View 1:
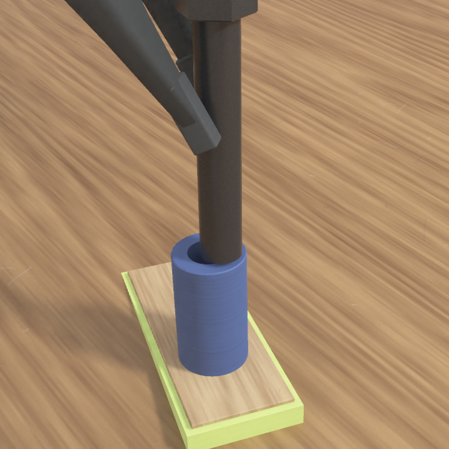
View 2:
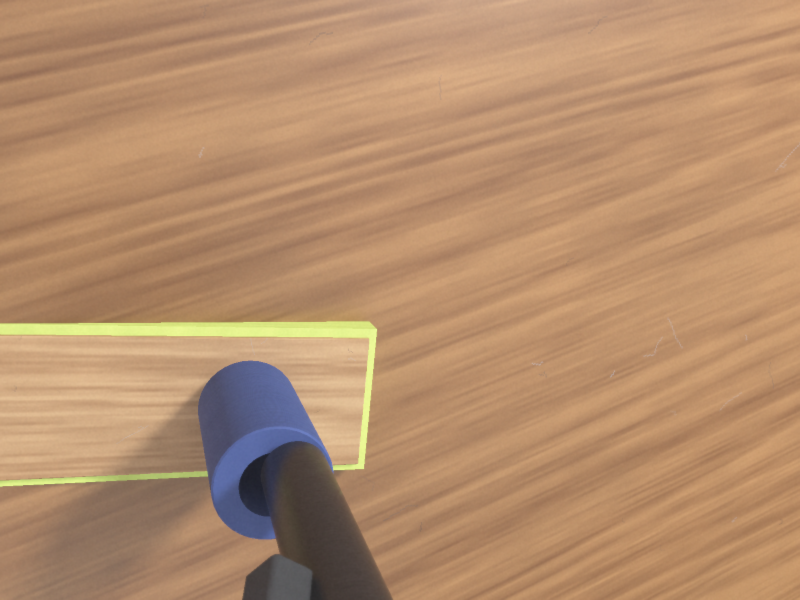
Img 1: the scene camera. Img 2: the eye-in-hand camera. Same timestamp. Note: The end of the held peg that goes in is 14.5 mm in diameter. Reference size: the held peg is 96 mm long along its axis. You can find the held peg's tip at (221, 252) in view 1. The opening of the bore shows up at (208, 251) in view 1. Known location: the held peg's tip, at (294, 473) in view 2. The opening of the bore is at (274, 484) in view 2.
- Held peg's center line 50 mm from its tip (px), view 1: (218, 117)
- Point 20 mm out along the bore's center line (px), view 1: (206, 202)
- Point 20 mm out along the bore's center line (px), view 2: (290, 533)
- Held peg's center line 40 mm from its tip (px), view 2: (333, 577)
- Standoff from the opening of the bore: 1.5 mm
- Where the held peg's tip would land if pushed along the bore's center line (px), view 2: (293, 469)
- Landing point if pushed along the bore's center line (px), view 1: (221, 256)

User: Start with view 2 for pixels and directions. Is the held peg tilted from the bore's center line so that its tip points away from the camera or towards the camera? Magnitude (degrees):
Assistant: Away, 1.8°

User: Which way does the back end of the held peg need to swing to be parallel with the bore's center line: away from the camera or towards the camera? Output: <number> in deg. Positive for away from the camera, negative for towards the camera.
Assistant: +1.8

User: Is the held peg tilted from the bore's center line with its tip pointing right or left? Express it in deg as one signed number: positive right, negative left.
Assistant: +1.0

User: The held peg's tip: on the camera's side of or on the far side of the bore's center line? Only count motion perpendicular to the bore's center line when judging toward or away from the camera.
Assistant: Camera's side

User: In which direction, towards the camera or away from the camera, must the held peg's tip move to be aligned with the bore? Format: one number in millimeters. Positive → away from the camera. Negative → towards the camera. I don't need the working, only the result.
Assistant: +1.5
